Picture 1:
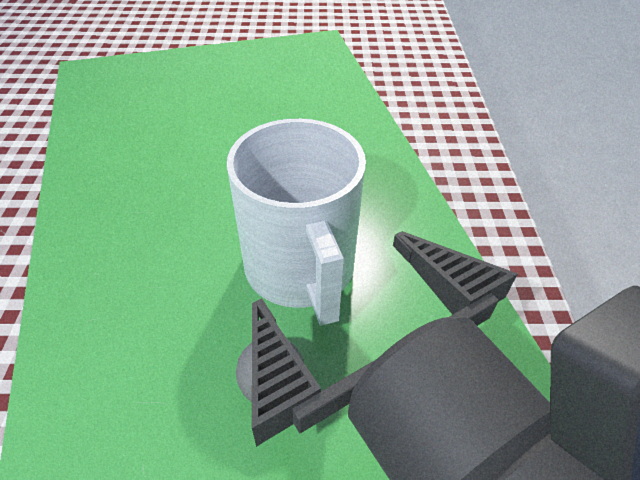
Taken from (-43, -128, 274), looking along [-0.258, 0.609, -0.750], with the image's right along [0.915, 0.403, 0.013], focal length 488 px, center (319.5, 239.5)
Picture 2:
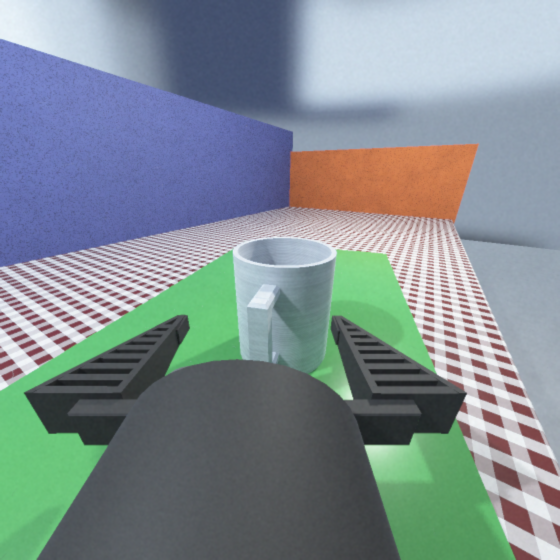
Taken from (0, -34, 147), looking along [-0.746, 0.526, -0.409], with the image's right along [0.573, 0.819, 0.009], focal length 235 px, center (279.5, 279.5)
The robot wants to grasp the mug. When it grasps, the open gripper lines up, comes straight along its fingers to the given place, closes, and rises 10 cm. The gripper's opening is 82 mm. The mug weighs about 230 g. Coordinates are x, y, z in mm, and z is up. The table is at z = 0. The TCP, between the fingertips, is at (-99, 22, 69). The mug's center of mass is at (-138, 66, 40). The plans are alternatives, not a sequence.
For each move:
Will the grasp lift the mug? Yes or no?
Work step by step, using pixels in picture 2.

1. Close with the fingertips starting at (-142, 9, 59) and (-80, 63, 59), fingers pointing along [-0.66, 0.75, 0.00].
Open fingertips: (213, 311) and (332, 328)
Their height above the table: 59 mm
Way in: clear.
The fingers overlap it by 21 mm from their tips.
Width at the pads: 11 mm
Once gripped, the pads press on it head-on.
Weight: about 230 g
Center of mass: (281, 312)
The pads can hold that.
Answer: Yes

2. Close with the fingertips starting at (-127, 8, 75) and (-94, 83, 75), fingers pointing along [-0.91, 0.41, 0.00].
Open fingertips: (217, 299) and (339, 289)
Their height above the table: 75 mm
Way in: clear.
The fingers overlap it by 24 mm from their tips.
Width at the pads: 16 mm
Once gripped, the pads press on it head-on.
Weight: about 230 g
Center of mass: (281, 312)
The pads can hold that.
Answer: Yes

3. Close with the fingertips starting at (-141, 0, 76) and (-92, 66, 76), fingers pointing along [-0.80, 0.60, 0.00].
Open fingertips: (197, 294) and (324, 296)
Their height above the table: 76 mm
Way in: clear.
The fingers overlap it by 24 mm from their tips.
Width at the pads: 15 mm
Once gripped, the pads press on it head-on.
Weight: about 230 g
Center of mass: (281, 312)
The pads can hold that.
Answer: Yes
